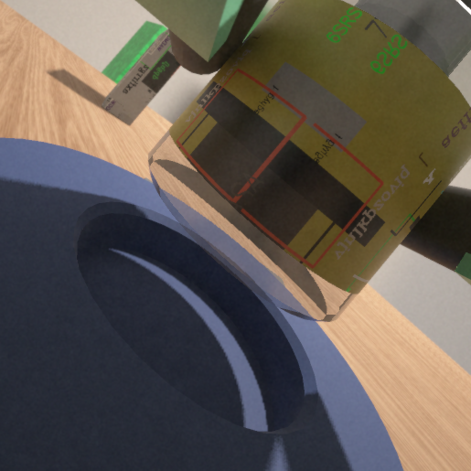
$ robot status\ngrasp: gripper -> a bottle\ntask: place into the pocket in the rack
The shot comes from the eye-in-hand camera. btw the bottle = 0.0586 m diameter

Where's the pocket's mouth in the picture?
(206, 289)

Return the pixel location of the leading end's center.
(241, 229)

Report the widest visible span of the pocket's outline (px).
284 px

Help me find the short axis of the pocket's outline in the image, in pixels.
123 px

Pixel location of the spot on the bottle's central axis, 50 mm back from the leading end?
(368, 78)

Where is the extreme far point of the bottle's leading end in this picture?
(255, 214)

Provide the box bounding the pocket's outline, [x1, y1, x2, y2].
[84, 207, 309, 420]

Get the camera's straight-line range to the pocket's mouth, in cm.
8.3 cm

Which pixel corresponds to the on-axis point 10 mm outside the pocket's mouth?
(233, 254)

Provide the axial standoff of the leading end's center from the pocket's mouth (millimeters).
14.6 mm

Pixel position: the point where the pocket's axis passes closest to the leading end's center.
(246, 238)

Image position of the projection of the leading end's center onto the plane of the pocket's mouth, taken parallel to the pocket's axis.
(204, 276)

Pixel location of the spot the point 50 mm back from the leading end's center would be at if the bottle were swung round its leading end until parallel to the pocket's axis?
(360, 77)

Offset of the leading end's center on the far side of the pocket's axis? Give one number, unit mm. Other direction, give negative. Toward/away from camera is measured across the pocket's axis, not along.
5.1

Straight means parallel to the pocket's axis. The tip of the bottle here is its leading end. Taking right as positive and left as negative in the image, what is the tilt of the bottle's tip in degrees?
-2.1°

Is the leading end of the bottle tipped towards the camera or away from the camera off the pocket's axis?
away

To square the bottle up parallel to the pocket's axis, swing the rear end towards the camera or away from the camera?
away
